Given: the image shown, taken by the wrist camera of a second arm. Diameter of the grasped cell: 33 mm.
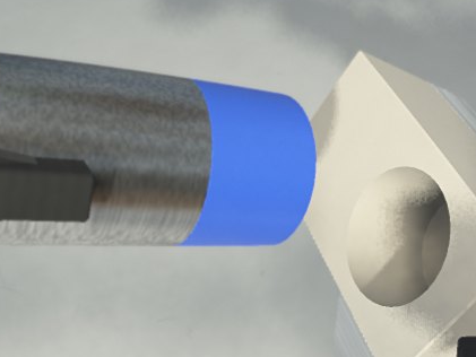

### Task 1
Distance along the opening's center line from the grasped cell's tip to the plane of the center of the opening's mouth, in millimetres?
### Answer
33.6 mm
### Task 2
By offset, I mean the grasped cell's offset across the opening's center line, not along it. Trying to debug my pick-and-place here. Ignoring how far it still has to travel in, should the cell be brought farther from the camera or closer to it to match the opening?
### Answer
Closer
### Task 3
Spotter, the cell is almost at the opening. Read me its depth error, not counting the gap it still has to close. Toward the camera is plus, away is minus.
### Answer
-7.9 mm
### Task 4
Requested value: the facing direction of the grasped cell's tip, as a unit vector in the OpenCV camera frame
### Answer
[0.75, 0.03, 0.66]
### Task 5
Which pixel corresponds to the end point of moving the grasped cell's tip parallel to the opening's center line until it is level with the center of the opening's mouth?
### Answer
[380, 197]
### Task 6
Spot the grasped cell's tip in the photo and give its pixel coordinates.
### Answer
[270, 169]
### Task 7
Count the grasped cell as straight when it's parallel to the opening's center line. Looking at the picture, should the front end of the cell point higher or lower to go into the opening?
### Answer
lower
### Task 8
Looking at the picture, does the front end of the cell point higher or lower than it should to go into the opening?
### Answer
higher
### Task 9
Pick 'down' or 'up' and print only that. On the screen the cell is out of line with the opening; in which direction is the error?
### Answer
up
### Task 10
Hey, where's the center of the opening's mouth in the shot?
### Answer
[394, 235]
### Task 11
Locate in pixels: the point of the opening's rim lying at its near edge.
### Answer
[447, 250]
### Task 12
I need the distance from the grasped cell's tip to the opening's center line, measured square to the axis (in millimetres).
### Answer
11.5 mm
